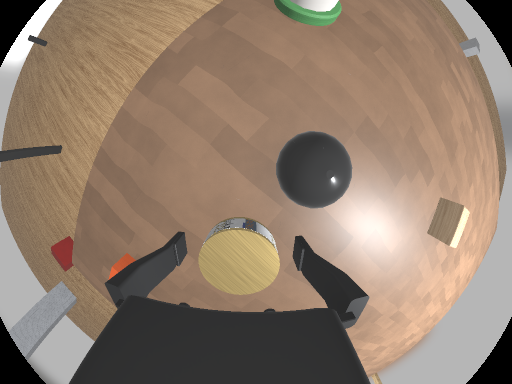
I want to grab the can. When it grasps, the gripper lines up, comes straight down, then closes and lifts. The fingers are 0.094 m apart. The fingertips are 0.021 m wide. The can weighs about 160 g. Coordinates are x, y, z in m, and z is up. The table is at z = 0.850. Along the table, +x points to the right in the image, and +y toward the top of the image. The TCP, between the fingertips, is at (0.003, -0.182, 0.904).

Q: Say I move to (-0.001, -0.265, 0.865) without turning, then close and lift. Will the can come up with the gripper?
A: No.
